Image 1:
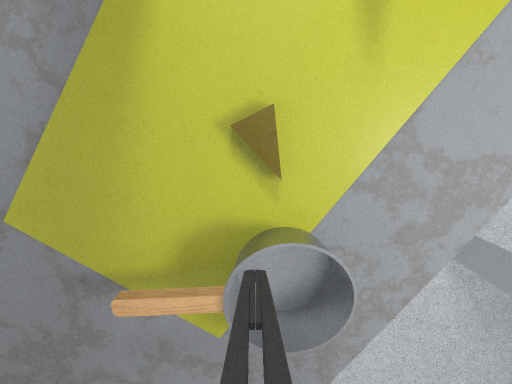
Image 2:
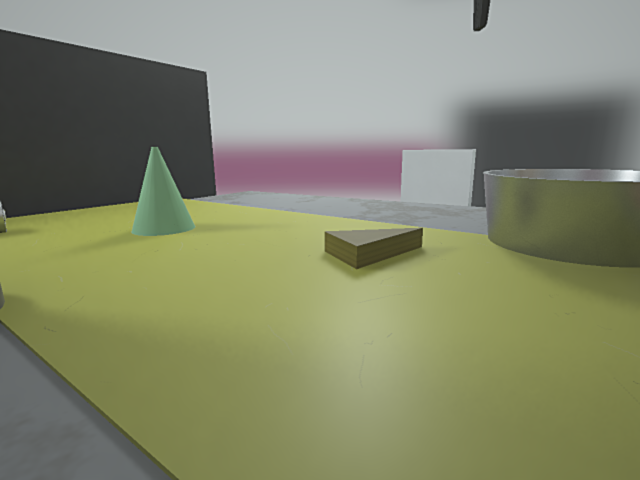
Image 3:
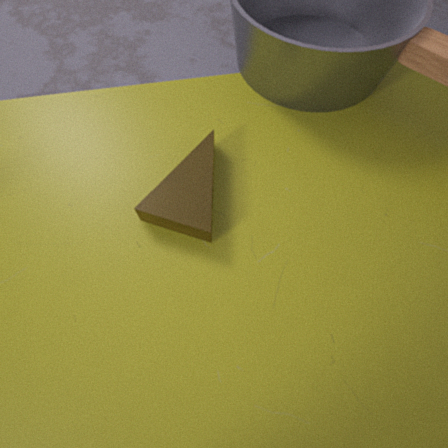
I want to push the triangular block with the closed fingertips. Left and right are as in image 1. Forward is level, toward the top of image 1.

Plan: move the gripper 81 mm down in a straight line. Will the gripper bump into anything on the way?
No.
